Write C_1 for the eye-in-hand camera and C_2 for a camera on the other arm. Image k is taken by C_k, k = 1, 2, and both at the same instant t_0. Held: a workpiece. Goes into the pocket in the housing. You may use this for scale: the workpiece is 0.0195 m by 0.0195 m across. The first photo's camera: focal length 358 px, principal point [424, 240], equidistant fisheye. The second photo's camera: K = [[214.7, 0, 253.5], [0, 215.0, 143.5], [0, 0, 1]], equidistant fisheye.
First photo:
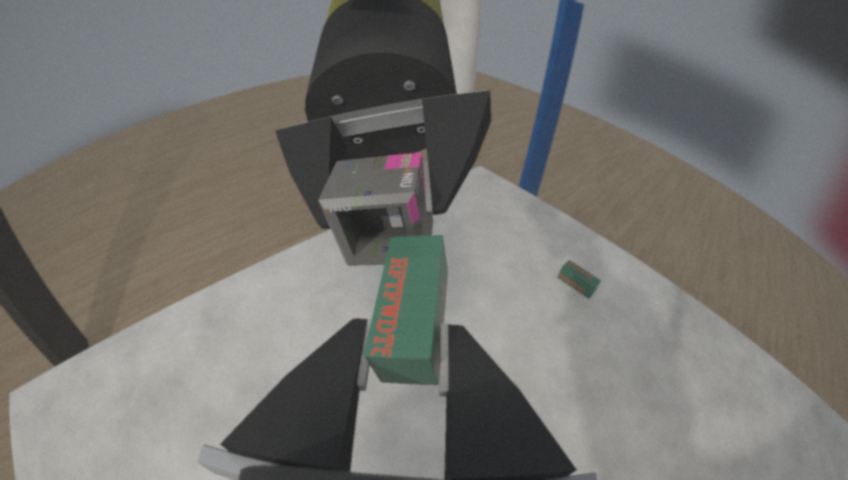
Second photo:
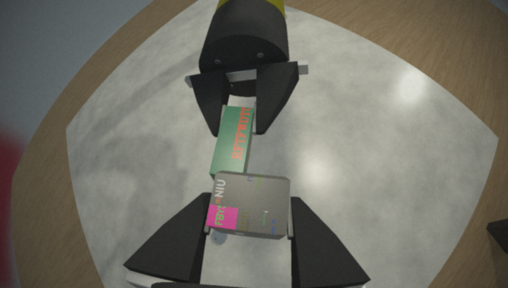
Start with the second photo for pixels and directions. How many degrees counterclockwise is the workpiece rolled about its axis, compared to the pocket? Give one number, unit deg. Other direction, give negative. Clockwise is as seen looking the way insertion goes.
0
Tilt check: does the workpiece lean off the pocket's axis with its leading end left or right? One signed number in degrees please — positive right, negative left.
-1
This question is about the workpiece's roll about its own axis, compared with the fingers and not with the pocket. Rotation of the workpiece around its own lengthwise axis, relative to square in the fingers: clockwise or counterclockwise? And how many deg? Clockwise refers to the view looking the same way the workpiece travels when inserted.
Counterclockwise, 11°
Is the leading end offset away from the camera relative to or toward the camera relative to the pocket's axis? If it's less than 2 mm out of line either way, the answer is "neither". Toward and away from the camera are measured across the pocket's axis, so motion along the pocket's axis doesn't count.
Away
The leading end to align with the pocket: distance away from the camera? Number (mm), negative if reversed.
-12
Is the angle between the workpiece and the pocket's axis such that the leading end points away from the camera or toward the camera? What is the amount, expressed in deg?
Away, 1°
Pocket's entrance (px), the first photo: [375, 233]
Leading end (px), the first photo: [420, 253]
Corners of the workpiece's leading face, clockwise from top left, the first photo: [391, 236], [442, 234], [448, 269], [401, 270]
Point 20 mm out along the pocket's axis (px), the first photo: [364, 274]
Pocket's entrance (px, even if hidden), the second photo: [253, 182]
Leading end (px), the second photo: [227, 181]
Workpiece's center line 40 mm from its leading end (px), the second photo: [238, 126]
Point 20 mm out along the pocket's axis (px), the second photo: [257, 150]
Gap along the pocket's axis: 2 mm
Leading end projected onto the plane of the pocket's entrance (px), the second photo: [227, 184]
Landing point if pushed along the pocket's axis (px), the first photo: [421, 249]
